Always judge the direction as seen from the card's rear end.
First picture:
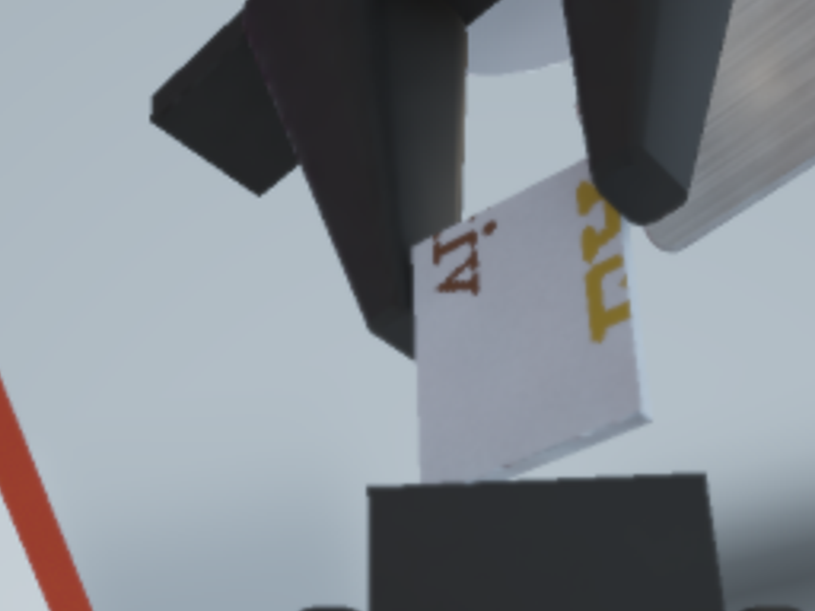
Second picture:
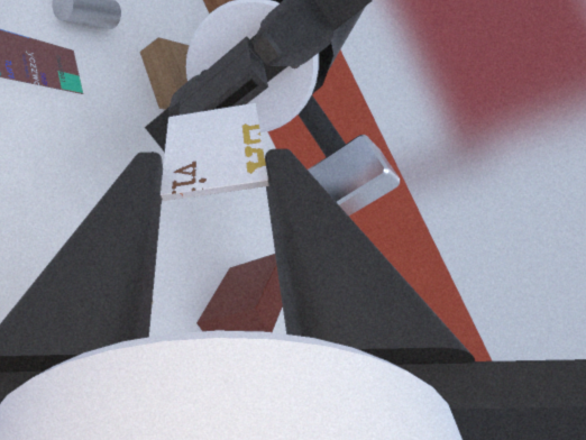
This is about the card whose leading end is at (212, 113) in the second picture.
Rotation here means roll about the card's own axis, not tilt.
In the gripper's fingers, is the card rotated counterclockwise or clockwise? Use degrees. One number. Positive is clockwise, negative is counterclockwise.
-9
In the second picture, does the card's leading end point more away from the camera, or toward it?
Away
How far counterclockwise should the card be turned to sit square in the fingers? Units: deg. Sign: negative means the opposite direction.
-9
